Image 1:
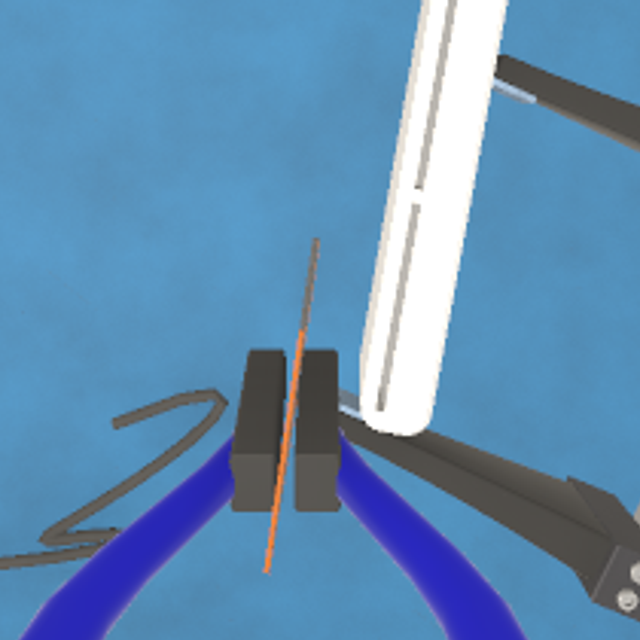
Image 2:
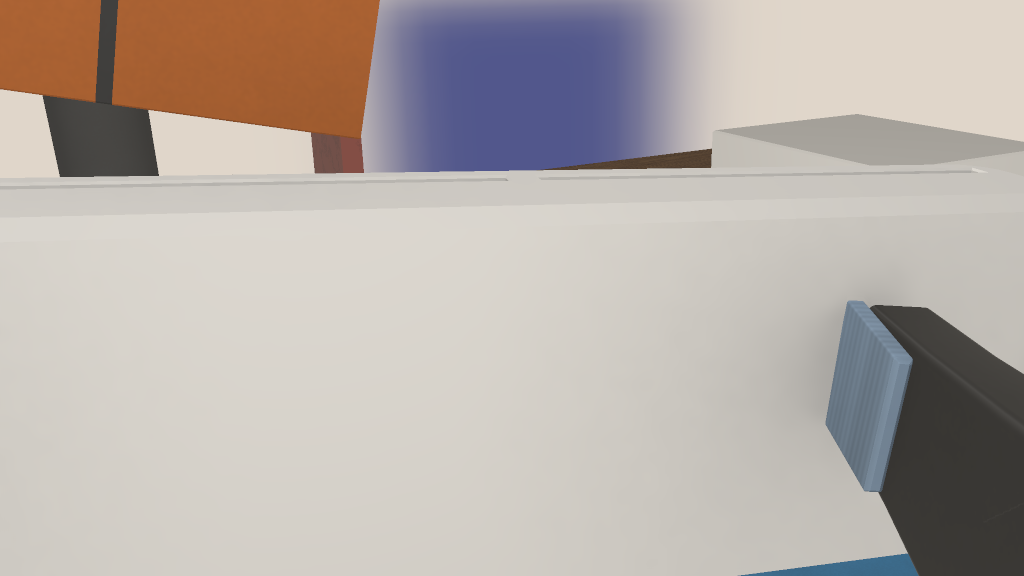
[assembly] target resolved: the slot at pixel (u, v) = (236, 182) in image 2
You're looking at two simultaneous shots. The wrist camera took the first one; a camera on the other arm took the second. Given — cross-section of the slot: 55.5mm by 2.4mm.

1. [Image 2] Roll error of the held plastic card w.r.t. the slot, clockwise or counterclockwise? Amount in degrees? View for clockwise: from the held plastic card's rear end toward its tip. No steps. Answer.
1 degree counterclockwise

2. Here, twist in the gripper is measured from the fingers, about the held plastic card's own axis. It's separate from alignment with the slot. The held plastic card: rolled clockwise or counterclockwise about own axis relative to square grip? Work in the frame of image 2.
clockwise

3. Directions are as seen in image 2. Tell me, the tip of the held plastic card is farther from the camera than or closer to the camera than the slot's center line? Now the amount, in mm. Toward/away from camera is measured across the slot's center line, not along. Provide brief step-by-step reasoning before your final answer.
Image 2: tip at [128, 106], slot at [236, 182]
Image 1: tip at [303, 344], slot at [398, 308]
Let g be the gap along the axis, d the offset away from image 2's camera, and s the offset to the right in image 2
s ≈ -10.3 mm
In image 2 it looks 9.0 mm out along the axis: 0.98 g + 0.22 d + 0.01 s = 9.0
In image 1 it looks -25.6 mm across the axis (right is positive): -0.95 d + 0.3 s = -25.6
Solving: g = 4.0 mm, d = 23.7 mm
So: 23.7 mm farther

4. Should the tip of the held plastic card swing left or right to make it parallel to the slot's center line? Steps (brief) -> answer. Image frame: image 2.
Tip at [128, 106]
10 mm back along its center line: [134, 19]
If it were straight, that would be at [120, 17]
The difference has a component of 14.1 px right
At about 9.51 px/mm, that's 14.1 / 9.51 = 1.5 mm
Its rear end leans asin(1.5 / 10) = 9° that way, so its tip points left
So: right

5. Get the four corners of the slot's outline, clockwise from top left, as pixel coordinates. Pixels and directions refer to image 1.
[412, 202], [421, 204], [384, 412], [375, 410]

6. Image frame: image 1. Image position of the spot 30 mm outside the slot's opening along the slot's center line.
[404, 337]

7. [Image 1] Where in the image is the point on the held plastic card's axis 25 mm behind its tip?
[301, 356]

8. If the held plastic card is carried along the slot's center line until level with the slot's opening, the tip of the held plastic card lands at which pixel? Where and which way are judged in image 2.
[132, 142]

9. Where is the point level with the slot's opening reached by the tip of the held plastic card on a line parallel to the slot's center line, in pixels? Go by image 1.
[304, 339]
